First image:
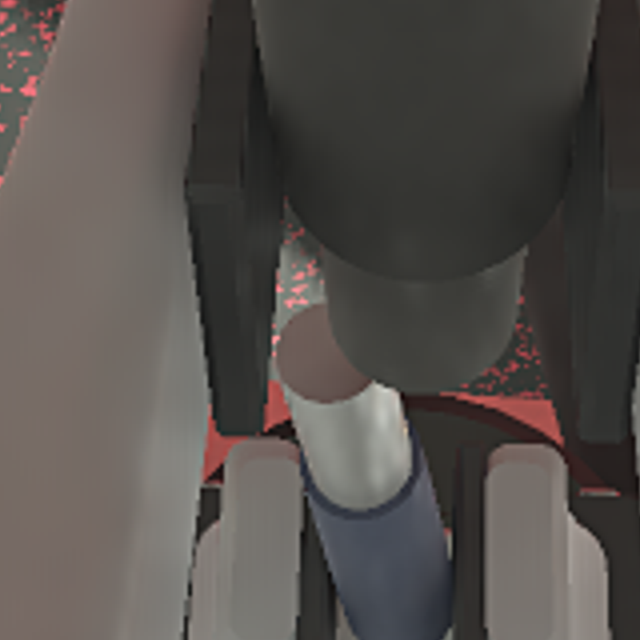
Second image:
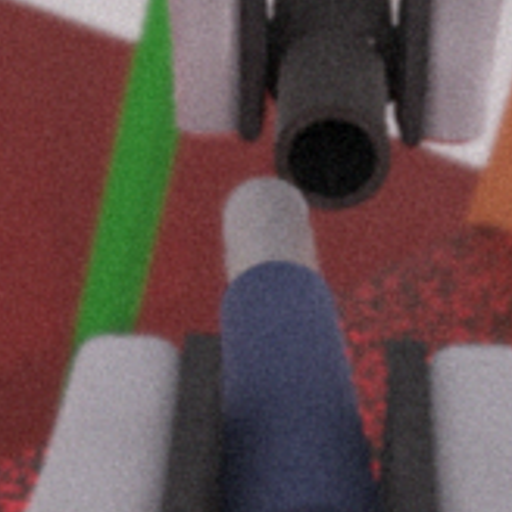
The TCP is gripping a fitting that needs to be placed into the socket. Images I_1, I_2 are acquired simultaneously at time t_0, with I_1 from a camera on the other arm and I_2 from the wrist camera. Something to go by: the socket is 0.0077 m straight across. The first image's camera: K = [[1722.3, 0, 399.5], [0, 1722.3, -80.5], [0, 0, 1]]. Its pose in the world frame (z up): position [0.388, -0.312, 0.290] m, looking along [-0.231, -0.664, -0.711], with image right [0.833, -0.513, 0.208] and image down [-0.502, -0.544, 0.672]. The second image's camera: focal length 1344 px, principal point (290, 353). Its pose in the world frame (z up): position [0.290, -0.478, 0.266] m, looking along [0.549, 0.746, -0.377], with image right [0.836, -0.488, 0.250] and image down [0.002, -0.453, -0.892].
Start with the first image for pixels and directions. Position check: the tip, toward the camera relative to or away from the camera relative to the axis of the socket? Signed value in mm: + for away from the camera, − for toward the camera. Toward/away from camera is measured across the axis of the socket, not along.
0.9
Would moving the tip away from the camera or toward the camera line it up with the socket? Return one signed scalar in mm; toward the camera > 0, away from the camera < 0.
0.9
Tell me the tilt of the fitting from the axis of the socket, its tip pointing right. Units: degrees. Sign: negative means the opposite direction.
-5
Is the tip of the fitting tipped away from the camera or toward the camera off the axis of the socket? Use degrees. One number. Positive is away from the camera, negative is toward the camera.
5
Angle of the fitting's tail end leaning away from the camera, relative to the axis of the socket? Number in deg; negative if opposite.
-5
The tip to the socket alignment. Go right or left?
right
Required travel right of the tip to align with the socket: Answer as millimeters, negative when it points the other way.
5.3
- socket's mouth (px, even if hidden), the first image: (422, 300)
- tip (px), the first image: (330, 351)
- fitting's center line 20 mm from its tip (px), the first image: (366, 478)
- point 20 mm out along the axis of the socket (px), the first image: (421, 420)
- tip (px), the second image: (266, 214)
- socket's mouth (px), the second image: (332, 159)
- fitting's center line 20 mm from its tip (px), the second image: (280, 336)
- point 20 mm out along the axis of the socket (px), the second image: (332, 280)
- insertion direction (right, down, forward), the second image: [0.02, -0.57, 0.82]
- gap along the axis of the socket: 9.3 mm
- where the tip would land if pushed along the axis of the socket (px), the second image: (270, 162)
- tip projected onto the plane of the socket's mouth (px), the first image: (323, 290)
